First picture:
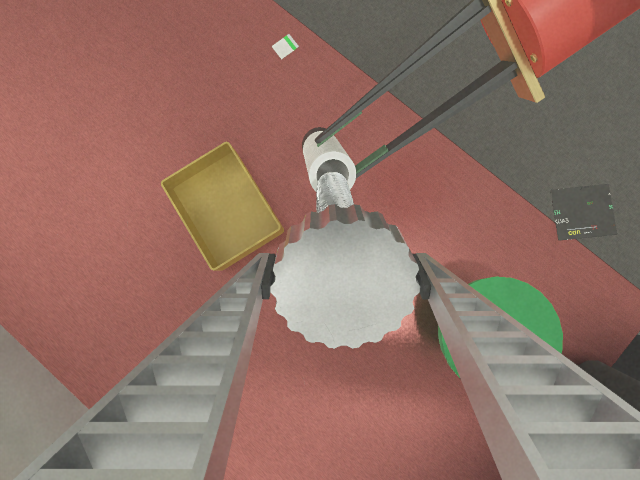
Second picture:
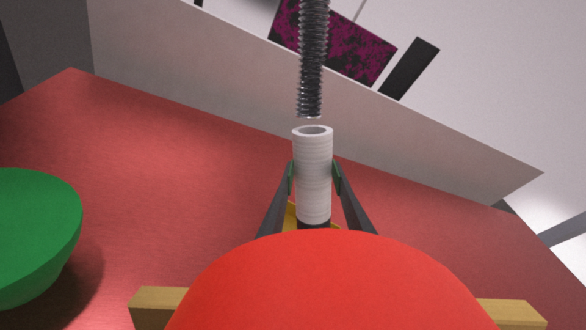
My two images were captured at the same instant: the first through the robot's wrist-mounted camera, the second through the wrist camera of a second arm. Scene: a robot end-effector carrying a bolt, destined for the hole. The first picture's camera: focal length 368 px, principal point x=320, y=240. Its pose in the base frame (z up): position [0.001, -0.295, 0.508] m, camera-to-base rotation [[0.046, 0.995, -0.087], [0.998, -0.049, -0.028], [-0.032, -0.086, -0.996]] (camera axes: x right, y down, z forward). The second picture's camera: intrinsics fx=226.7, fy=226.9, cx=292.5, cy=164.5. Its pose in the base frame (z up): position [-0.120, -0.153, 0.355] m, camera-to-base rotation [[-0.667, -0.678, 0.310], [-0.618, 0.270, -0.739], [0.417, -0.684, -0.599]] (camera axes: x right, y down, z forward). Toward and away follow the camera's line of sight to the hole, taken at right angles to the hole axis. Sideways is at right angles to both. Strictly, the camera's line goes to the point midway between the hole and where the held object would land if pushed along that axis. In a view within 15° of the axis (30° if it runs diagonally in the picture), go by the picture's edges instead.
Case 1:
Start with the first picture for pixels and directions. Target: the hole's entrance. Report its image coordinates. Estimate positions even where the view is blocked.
x=332, y=175
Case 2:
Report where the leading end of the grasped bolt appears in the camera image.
x=332, y=186
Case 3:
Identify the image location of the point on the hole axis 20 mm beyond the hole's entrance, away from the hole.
x=337, y=184
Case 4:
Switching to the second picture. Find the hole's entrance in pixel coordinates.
x=312, y=130
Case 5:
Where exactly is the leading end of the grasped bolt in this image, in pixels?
x=308, y=116
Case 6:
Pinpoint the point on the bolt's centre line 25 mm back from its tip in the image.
x=310, y=80
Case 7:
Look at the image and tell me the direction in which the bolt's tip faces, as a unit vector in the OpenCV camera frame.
[-0.04, 0.92, 0.38]
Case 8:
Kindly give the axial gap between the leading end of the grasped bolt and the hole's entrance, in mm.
9.2
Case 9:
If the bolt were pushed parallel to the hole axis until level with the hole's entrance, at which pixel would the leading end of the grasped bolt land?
x=308, y=128
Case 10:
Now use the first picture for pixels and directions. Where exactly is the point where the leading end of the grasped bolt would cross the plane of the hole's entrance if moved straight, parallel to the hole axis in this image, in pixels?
x=330, y=182
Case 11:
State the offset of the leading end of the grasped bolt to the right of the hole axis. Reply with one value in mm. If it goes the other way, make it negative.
-2.9
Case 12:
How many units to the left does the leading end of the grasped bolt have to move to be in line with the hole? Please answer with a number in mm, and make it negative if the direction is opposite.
-2.9
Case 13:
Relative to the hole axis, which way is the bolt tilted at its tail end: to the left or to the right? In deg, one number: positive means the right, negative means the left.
-4
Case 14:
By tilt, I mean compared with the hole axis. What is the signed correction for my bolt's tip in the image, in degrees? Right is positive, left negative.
-4°
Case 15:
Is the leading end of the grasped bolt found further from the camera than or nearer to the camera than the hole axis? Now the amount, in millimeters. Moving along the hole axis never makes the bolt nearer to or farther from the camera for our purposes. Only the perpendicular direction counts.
3.6 mm further
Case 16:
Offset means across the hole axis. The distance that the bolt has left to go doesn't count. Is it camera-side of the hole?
No.
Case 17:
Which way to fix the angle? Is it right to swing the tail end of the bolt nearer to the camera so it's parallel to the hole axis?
no
